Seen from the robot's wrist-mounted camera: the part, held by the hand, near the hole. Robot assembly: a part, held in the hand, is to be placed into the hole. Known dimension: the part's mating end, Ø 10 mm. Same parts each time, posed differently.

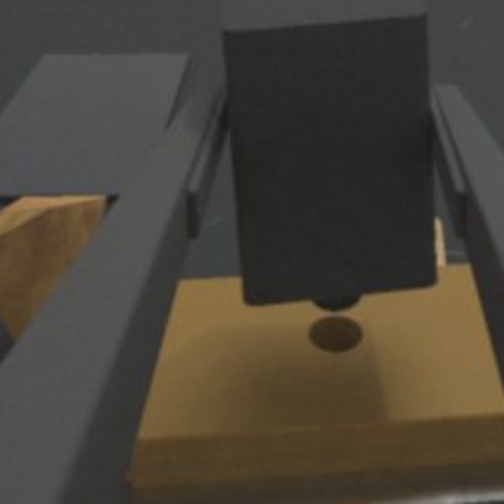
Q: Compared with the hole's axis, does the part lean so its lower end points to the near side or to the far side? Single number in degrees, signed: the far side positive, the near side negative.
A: 0.1
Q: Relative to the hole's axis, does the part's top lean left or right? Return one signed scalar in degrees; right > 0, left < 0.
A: -3.2
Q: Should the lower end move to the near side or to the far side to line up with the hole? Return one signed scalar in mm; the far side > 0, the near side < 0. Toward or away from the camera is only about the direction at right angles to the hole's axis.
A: 3.7
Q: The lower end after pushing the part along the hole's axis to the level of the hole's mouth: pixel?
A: [335, 346]

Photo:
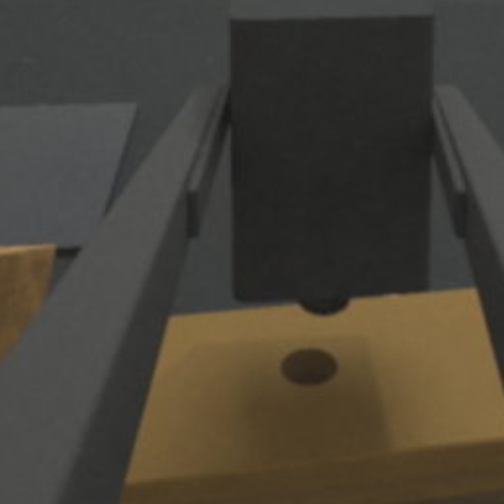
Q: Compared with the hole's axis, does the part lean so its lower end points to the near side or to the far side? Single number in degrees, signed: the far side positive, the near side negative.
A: 1.6
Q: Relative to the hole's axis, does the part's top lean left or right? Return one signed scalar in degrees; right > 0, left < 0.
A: 0.1
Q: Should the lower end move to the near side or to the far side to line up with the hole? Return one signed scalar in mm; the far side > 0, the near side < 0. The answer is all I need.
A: -2.6
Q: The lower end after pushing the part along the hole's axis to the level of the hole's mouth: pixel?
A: [323, 356]

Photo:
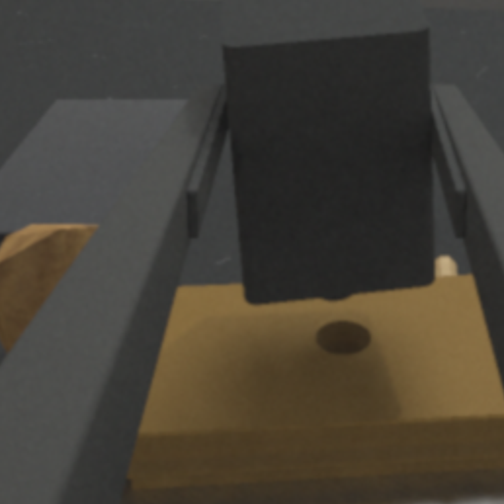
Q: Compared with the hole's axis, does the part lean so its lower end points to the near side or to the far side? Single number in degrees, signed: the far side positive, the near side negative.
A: 9.9
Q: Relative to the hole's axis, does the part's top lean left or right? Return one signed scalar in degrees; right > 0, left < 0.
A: -2.7
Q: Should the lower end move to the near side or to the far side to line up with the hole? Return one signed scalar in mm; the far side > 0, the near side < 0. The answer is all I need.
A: -3.3
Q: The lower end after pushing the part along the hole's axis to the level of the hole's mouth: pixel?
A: [334, 326]

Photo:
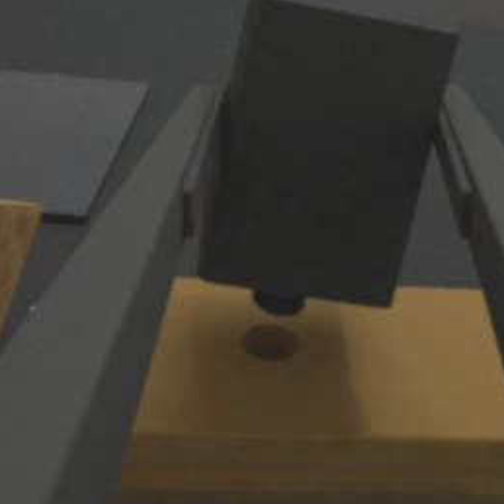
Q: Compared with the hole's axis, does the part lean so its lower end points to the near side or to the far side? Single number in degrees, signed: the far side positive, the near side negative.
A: -0.1
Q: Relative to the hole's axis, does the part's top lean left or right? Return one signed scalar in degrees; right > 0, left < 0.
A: 6.8
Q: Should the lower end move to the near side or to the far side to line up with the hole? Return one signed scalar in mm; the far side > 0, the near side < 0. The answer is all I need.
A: -4.5
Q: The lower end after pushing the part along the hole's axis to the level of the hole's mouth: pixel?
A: [275, 327]
